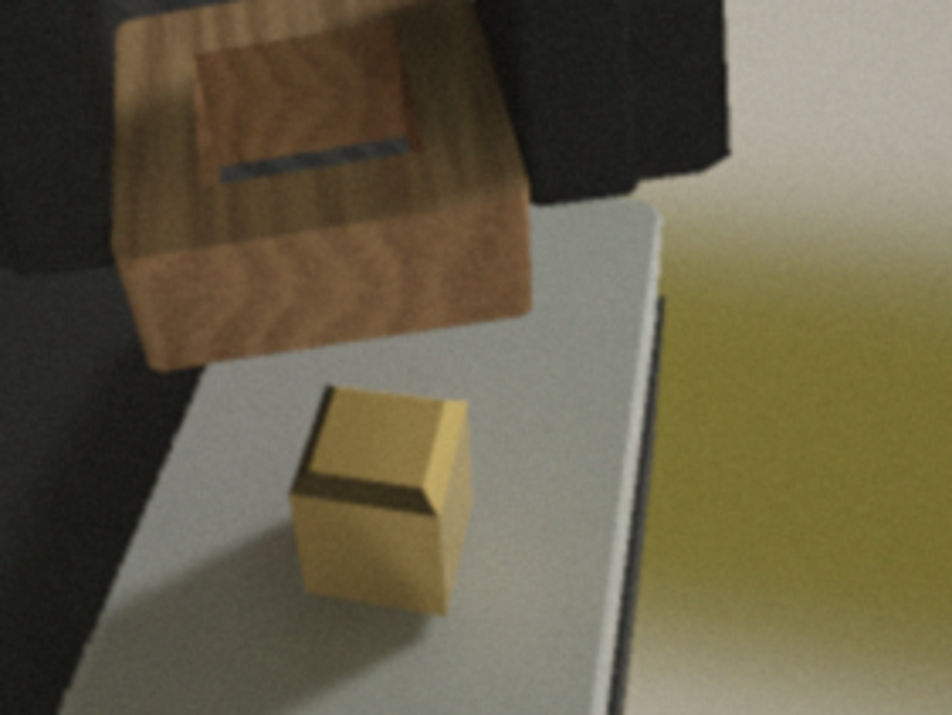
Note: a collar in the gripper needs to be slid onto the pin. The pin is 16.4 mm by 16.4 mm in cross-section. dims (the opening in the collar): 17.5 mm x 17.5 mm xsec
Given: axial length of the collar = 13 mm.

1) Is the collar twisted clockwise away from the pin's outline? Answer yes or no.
No
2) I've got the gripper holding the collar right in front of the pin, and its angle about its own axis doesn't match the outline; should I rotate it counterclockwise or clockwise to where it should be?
Rotate it 19.6° clockwise.
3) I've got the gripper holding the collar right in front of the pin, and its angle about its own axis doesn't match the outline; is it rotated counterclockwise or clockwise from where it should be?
It's rotated 19.6° counterclockwise from where it should be.
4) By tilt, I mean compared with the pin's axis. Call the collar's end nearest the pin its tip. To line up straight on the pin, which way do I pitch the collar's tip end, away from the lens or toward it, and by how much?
Toward the lens, 2.9°
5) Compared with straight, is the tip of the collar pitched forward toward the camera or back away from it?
The tip is pitched back away from the camera.
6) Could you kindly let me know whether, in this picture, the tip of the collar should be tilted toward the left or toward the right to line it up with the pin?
The tip should be tilted toward the left.
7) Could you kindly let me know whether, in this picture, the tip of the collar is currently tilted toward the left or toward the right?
The tip is tilted toward the right.
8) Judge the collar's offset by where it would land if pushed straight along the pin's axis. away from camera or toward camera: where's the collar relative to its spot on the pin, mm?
toward camera, 7.9 mm
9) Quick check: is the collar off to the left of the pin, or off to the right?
It's off to the left.
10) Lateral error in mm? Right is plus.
-2.9 mm
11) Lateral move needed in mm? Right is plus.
2.9 mm
